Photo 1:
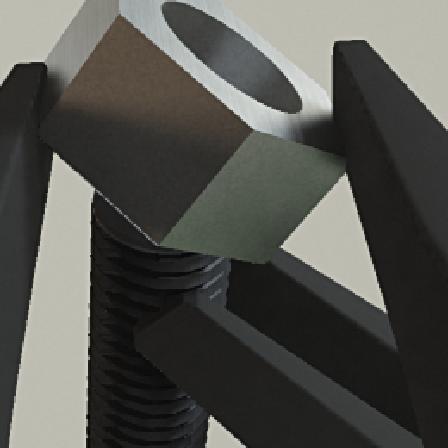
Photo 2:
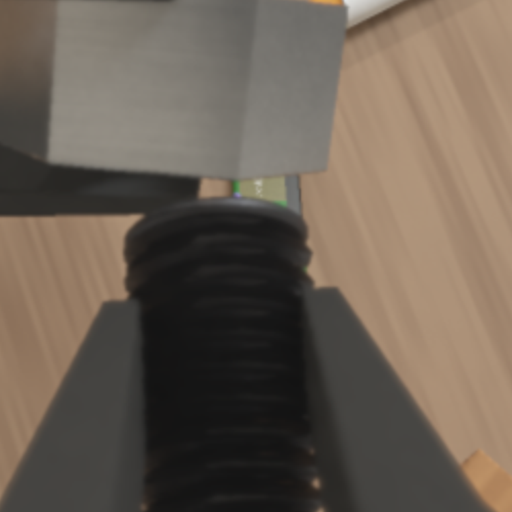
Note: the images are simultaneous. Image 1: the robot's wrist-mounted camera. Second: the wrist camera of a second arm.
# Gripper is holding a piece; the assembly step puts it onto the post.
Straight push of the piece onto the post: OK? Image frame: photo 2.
No. Swing the piece's rear end 8° left and 32° away from the camera, pivoting on its leading end. Shift the piece 7 mm right and 3 mm towards the camera. Then push it straight on.
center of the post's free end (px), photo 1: x=164, y=198
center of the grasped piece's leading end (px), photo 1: x=149, y=163
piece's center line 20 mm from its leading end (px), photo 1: x=231, y=58
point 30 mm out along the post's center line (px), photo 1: x=177, y=36
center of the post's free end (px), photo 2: x=215, y=233
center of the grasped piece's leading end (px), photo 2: x=156, y=155
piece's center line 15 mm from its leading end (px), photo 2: x=166, y=35
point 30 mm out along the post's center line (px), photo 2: x=203, y=19
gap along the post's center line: 13 mm
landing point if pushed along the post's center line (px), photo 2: x=160, y=246
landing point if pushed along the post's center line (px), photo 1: x=144, y=227
